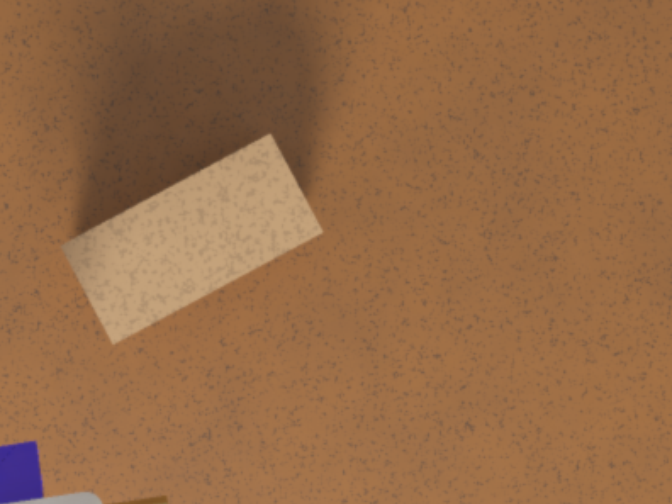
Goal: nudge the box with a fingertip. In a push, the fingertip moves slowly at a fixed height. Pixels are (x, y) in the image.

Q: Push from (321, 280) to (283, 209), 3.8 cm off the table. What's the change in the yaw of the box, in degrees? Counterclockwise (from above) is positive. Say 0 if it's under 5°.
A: 17
